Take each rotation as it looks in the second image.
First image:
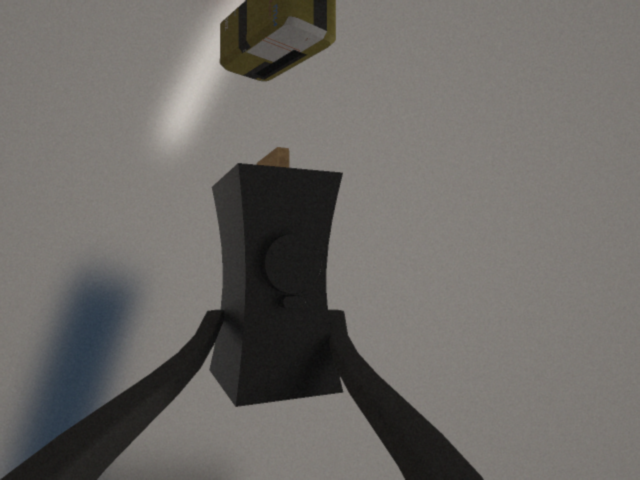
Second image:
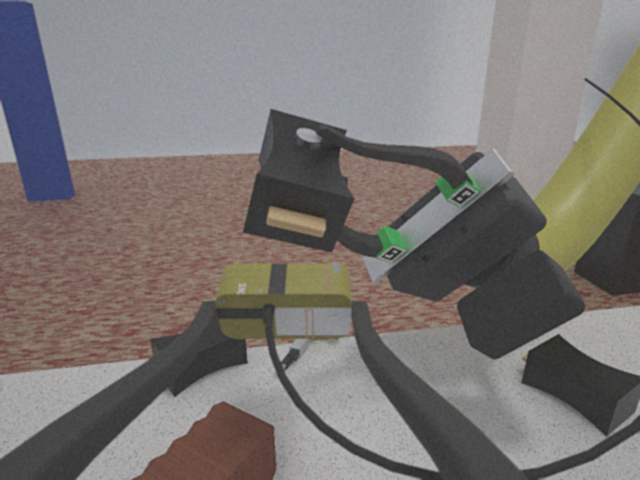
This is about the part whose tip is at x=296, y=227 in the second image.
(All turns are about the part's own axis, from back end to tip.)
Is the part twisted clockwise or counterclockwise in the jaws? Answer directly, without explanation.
Counterclockwise

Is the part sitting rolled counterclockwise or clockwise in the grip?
Counterclockwise
